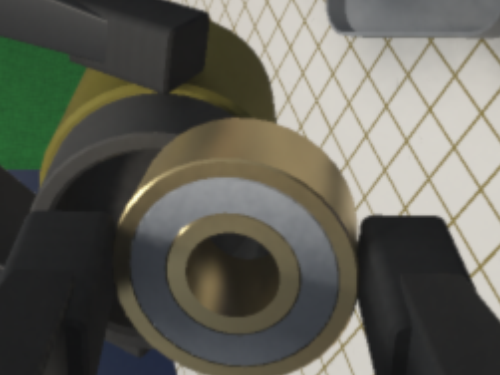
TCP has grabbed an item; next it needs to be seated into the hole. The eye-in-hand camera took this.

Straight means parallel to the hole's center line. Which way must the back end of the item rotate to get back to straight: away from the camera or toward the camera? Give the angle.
Away from the camera, 3.4°

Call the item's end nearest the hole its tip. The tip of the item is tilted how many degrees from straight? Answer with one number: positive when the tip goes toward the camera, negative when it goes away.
-3.4°

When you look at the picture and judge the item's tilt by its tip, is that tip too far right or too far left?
The tip is too far right.

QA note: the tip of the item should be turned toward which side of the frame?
Left

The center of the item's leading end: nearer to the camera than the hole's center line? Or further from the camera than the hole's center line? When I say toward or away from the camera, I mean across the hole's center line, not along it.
nearer
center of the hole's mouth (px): (154, 248)
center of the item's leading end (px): (245, 221)
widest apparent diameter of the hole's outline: 213 px
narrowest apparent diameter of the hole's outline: 180 px
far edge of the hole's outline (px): (150, 334)
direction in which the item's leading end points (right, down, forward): [0.12, -0.24, 0.96]
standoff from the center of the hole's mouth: 4.8 mm
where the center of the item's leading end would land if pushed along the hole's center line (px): (244, 200)
